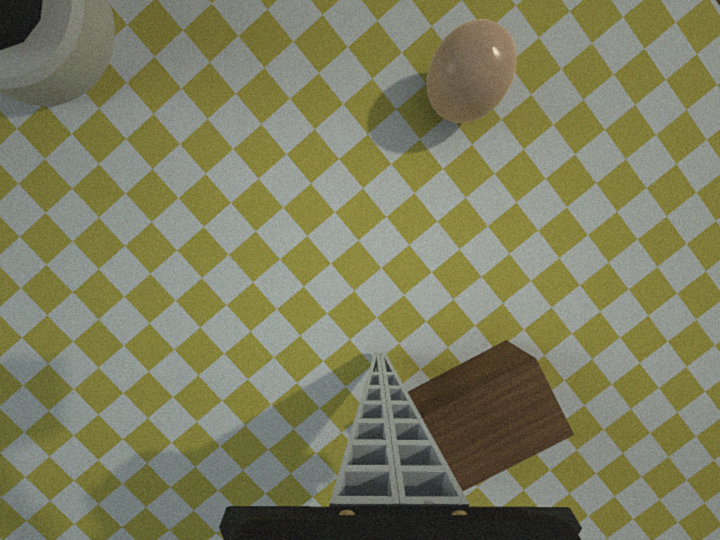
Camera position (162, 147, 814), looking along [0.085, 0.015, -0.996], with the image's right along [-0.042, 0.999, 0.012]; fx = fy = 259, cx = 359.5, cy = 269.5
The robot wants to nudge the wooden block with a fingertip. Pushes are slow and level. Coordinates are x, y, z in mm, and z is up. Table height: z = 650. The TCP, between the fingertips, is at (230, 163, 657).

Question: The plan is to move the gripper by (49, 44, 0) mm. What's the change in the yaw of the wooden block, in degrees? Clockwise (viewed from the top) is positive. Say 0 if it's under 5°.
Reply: -43

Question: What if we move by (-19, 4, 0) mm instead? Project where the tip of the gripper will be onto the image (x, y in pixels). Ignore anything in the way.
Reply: (387, 327)

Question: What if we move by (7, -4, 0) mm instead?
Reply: (372, 366)

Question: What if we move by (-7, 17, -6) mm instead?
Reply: (405, 343)

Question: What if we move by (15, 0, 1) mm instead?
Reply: (378, 380)
